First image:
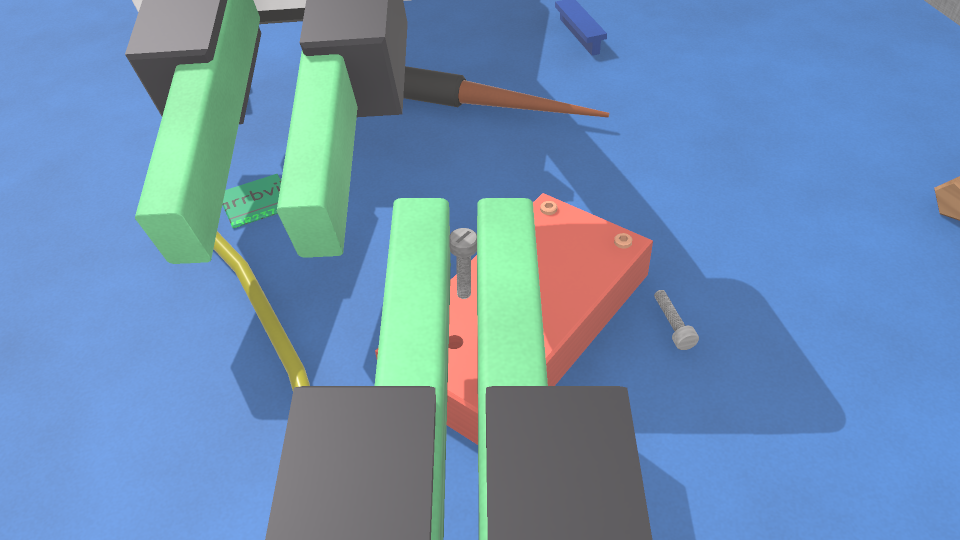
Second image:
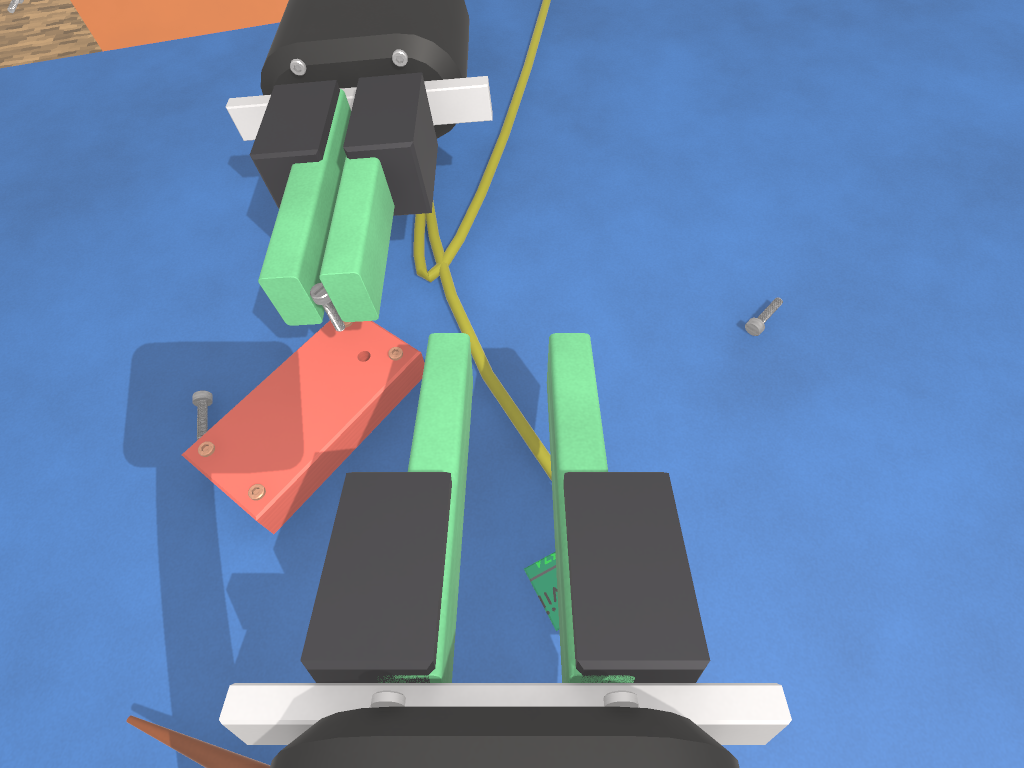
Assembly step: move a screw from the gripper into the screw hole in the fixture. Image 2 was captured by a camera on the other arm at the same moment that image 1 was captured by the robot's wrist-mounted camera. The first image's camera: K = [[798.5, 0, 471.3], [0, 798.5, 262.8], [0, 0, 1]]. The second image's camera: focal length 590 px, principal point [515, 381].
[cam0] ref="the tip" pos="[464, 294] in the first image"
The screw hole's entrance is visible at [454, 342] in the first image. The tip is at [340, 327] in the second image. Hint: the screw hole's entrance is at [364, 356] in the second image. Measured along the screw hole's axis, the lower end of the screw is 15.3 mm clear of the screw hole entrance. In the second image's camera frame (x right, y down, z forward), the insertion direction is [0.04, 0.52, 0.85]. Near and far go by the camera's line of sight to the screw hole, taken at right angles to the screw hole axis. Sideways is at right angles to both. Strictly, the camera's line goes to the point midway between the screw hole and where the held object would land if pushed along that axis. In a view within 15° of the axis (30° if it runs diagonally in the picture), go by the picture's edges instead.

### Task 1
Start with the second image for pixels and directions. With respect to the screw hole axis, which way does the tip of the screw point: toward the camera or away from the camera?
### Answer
toward

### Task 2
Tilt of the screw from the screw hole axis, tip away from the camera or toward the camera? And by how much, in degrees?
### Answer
toward, 2 degrees

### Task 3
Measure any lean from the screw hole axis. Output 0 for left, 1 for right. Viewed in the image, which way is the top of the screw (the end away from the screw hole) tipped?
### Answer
0

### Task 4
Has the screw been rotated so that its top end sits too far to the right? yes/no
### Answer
no

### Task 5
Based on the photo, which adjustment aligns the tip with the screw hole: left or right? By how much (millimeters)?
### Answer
right, 2.7 mm

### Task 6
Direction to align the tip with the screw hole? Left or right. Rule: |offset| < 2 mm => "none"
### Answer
right
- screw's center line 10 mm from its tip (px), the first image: [463, 260]
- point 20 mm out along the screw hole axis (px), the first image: [448, 279]
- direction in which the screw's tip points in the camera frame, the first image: [0.00, 0.70, 0.71]
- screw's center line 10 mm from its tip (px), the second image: [328, 305]
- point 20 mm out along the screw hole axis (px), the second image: [346, 317]
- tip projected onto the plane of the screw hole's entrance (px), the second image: [354, 357]
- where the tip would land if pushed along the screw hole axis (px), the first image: [467, 341]
